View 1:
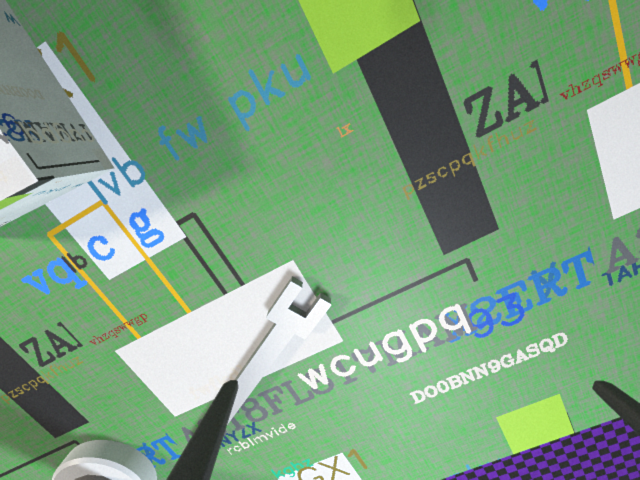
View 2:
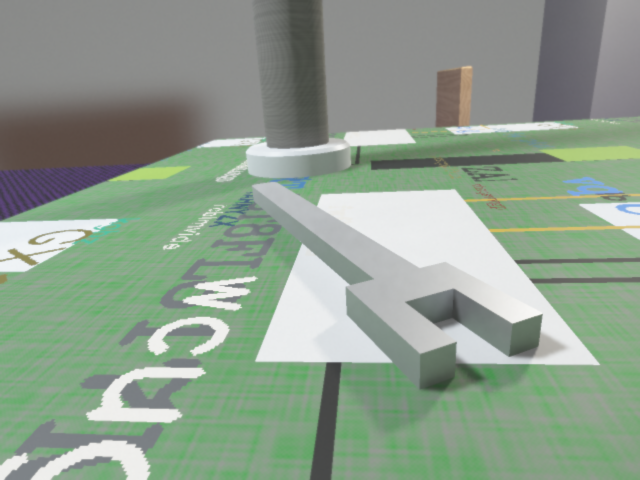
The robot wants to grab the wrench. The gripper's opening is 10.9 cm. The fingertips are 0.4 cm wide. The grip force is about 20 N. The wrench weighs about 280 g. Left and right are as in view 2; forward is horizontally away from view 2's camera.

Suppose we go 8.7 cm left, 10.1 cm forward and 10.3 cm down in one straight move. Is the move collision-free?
Yes
